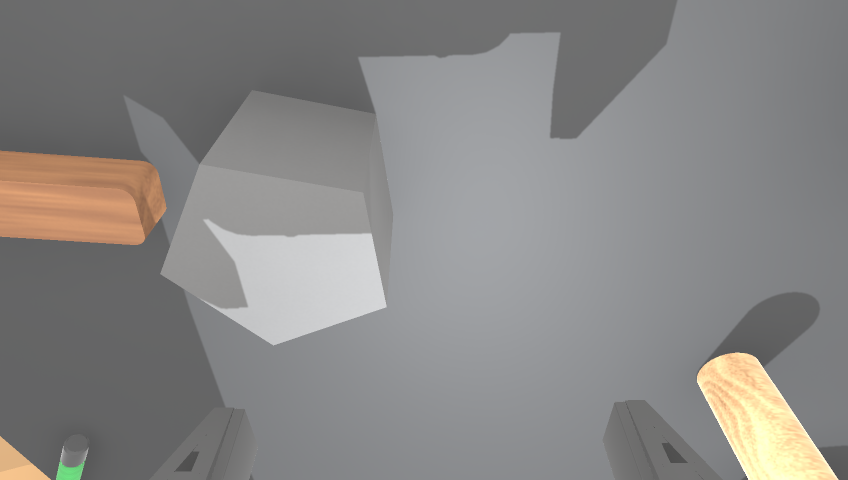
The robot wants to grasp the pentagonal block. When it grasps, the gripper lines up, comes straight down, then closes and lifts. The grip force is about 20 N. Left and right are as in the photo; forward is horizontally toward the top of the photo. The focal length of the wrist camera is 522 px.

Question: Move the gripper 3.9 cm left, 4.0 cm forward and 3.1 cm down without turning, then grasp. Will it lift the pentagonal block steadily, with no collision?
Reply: Yes

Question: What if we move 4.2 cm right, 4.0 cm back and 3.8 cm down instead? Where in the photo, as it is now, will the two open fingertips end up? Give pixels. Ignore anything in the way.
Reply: (435, 397) and (677, 392)

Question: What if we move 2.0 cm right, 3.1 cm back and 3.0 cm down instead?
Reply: (364, 400) and (624, 395)
